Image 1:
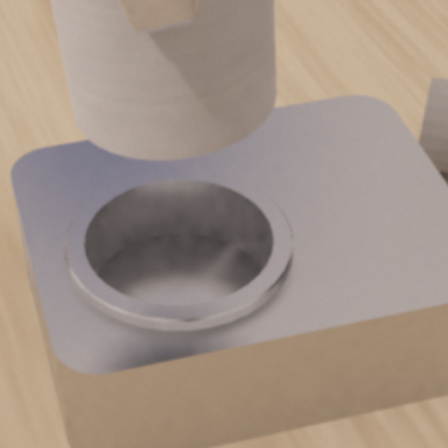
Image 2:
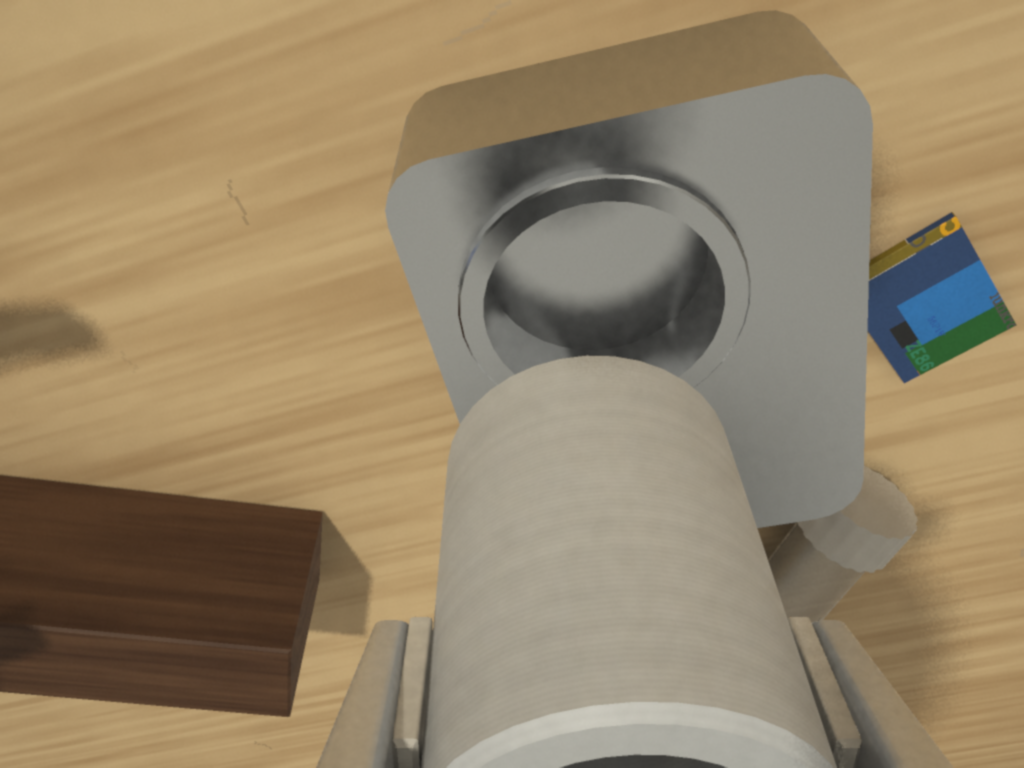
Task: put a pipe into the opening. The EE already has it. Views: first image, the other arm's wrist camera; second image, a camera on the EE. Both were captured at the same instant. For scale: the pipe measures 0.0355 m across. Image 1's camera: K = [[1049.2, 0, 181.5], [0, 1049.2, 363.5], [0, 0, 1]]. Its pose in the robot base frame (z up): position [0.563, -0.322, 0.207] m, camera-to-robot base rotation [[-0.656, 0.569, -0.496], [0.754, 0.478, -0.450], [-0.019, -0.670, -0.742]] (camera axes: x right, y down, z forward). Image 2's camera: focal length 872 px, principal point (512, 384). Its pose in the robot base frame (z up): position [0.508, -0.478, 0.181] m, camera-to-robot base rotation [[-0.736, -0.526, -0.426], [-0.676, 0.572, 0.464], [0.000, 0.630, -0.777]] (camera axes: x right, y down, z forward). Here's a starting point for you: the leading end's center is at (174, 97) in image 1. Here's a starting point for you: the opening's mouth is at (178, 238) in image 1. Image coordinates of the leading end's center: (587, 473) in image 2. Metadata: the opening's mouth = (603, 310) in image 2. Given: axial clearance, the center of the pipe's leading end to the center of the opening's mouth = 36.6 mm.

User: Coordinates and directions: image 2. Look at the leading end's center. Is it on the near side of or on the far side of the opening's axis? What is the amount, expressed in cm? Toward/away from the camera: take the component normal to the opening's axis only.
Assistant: 0.09 cm to the near side
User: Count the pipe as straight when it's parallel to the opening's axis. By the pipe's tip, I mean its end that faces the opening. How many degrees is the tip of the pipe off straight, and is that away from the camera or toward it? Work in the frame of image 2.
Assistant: 4.2°, away from the camera
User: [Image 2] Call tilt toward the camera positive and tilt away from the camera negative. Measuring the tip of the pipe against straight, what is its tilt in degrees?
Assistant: -4.2°
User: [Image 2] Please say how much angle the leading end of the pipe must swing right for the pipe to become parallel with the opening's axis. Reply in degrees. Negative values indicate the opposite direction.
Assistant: 0.9
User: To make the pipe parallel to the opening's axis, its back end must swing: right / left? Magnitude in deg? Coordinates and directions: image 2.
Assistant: 0.9° left
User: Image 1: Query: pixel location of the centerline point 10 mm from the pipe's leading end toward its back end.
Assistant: (168, 46)
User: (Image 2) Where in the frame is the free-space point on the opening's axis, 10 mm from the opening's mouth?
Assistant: (608, 348)
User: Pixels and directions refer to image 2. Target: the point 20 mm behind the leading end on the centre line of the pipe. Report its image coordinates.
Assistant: (601, 594)
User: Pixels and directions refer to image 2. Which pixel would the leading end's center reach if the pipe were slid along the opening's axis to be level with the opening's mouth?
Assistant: (572, 310)
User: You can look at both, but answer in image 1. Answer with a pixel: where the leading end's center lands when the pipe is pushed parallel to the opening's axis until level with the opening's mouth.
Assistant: (178, 255)
